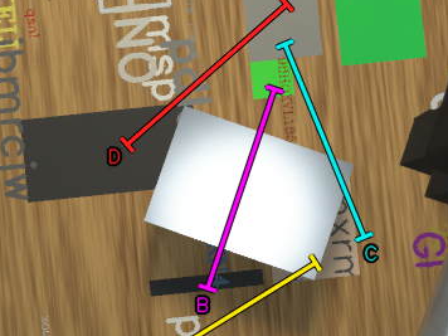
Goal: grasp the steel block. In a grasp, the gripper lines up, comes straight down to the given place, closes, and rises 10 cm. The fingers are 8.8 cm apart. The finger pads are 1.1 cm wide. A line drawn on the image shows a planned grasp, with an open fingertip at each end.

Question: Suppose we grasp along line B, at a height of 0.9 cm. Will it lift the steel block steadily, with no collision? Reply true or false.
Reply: true
